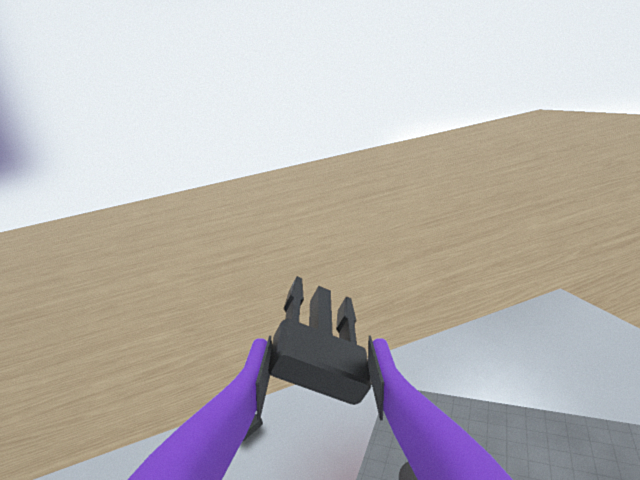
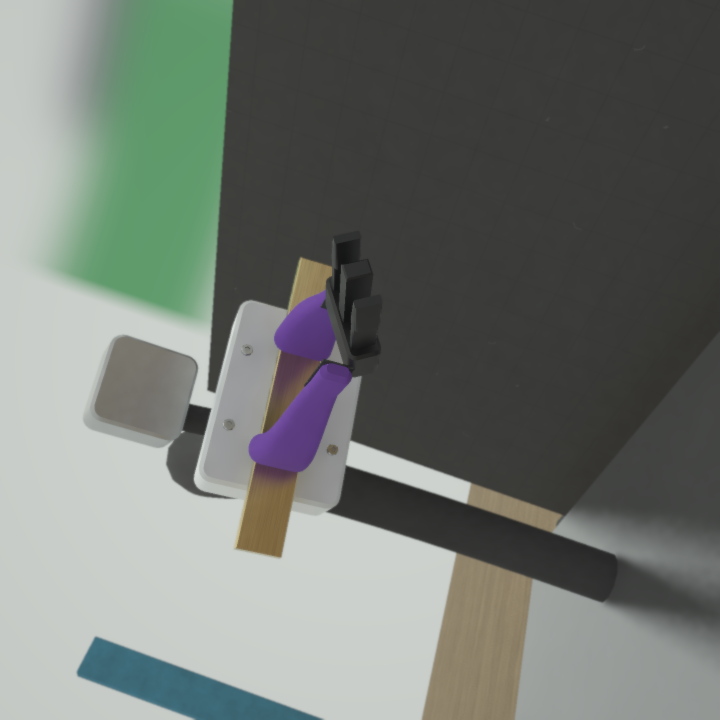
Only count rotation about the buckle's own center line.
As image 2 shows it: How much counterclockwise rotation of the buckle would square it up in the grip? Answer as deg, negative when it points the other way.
-26
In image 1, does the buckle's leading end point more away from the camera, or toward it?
away
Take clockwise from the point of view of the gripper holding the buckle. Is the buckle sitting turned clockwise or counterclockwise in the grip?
clockwise
